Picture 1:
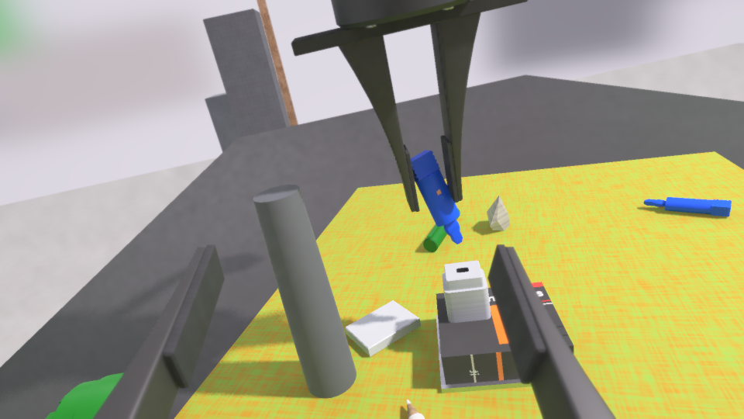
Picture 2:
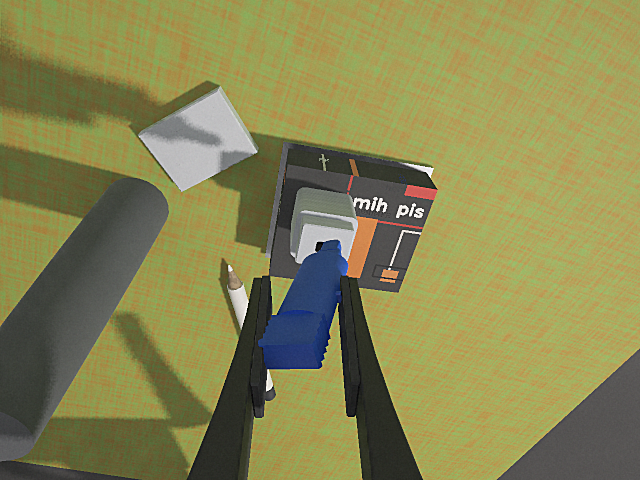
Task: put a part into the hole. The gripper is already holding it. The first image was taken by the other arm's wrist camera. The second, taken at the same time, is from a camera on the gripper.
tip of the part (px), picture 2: (334, 242)
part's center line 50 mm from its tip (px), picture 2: (296, 337)
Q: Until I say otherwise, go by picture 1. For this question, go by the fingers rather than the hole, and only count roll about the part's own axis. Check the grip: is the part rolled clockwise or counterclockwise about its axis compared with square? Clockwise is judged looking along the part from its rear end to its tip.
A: counterclockwise
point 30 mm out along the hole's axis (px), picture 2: (329, 299)
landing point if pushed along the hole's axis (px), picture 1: (461, 260)
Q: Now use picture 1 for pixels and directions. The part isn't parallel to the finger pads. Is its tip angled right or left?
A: right
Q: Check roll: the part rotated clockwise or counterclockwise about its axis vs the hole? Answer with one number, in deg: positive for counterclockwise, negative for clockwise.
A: 24
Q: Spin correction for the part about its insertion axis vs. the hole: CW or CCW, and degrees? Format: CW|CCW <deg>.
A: CW 24
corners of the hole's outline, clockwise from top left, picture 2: (317, 241), (334, 244), (331, 253), (315, 251)
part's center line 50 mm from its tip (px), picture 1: (423, 167)
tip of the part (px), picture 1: (459, 242)
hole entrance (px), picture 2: (324, 247)
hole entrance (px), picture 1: (462, 270)
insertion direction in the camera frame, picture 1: [0.20, 0.91, 0.36]
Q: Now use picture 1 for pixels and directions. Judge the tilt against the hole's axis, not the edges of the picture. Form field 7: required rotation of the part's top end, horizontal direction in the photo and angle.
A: Right, 16°
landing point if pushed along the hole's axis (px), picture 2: (331, 224)
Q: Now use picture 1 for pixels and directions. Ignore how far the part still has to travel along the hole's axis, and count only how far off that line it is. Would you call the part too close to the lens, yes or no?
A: No
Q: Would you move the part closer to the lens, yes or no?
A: Yes
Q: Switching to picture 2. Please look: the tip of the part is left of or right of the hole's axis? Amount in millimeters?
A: right, 4 mm
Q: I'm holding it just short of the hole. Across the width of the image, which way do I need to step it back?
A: To the left.
